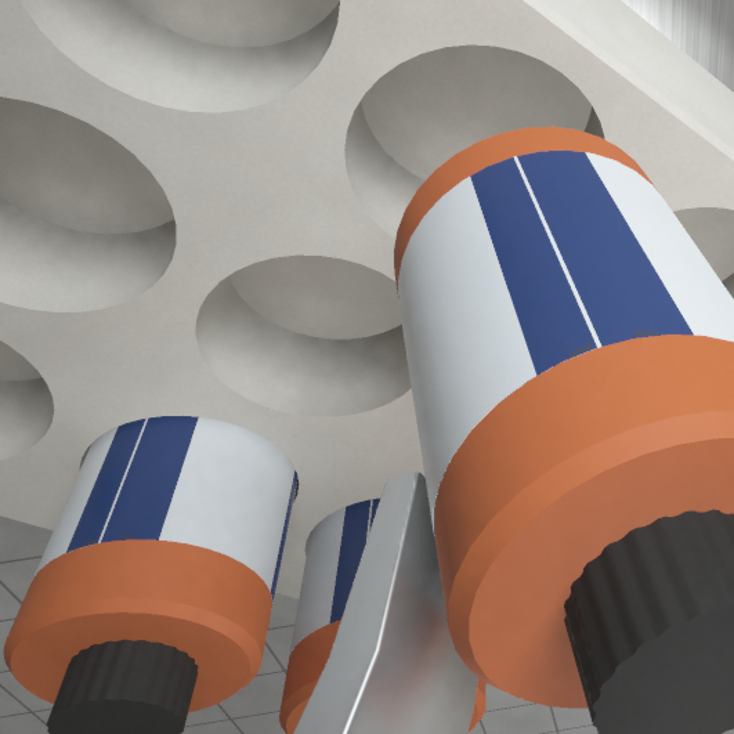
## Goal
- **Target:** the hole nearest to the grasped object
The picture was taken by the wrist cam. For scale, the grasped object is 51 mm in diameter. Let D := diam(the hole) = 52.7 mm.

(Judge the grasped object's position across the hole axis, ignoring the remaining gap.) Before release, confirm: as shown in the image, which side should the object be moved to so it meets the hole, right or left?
Left
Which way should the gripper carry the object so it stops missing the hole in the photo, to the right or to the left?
It should carry it to the left.
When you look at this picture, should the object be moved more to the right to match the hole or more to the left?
left
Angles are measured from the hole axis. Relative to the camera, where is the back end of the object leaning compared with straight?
Toward the camera
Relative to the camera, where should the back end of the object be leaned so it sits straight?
Away from the camera
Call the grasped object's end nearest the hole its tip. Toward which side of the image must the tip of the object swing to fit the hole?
Right
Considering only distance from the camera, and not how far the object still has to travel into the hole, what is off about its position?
It is too far from the camera
